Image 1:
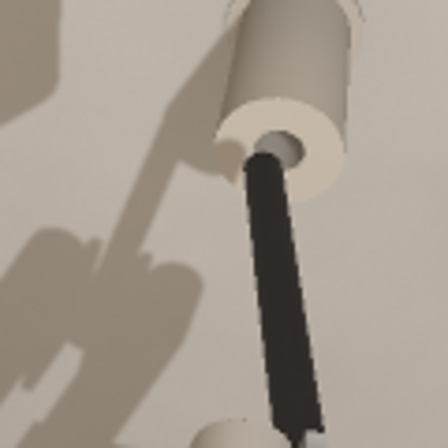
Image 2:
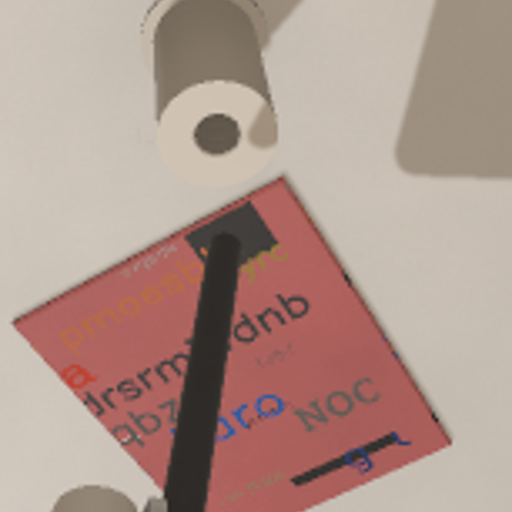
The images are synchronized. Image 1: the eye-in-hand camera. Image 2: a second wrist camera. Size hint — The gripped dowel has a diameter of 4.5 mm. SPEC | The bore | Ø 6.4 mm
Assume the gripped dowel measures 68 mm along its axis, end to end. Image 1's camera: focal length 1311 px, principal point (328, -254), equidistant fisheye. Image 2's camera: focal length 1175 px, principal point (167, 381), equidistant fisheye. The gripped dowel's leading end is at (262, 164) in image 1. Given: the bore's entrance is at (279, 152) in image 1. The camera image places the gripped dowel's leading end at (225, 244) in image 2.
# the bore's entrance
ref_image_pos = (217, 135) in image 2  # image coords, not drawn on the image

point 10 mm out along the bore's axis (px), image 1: (273, 198)
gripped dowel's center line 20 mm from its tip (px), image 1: (276, 271)
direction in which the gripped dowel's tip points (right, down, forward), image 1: [-0.12, -0.27, 0.95]
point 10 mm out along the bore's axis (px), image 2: (222, 171)
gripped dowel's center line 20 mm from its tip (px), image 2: (210, 338)
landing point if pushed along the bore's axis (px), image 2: (218, 187)
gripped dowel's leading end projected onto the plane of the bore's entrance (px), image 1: (272, 97)
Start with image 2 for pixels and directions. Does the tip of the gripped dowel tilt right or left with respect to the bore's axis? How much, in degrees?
9° right
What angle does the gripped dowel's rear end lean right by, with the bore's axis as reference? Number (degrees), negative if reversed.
-9
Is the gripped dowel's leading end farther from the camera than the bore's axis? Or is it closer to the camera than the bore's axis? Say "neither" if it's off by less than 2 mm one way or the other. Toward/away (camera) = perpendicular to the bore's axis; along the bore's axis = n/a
farther
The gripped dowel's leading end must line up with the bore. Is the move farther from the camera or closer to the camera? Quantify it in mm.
8.4 mm closer
